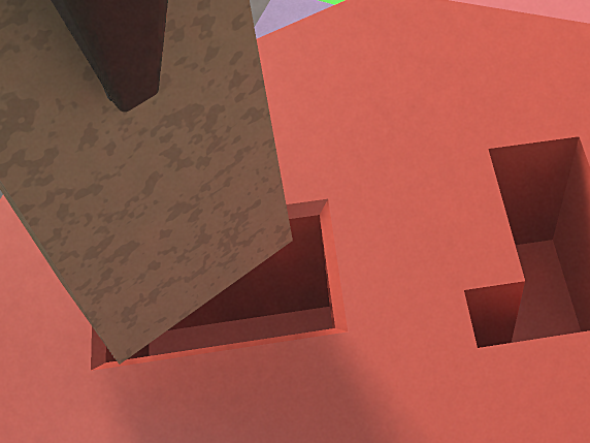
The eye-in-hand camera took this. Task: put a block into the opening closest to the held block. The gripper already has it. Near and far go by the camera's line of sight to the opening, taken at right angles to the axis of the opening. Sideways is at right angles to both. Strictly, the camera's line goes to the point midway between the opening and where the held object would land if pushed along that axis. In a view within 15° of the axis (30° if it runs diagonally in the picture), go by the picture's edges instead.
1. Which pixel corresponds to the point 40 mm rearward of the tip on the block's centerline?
[124, 127]

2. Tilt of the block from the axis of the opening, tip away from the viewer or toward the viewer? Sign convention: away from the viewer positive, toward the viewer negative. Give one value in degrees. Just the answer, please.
3

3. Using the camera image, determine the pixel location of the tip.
[178, 261]

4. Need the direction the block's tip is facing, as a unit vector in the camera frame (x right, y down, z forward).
[0.00, 0.56, 0.83]

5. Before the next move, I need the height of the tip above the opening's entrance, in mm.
9 mm

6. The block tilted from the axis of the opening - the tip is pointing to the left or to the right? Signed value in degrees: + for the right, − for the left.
1

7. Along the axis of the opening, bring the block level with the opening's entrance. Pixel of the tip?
[187, 285]

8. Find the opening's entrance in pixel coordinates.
[216, 279]

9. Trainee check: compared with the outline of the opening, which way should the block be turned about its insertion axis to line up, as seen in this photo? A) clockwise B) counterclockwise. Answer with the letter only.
A

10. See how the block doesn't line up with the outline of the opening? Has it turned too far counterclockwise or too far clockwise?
counterclockwise

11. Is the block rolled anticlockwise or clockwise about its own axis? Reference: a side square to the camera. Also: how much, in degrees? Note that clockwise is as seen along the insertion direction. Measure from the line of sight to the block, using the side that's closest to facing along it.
Anticlockwise, 14°

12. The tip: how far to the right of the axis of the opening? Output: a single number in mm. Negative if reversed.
-5

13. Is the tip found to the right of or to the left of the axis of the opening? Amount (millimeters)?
Left, 5 mm

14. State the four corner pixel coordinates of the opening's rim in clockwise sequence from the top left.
[105, 238], [318, 209], [334, 323], [102, 357]
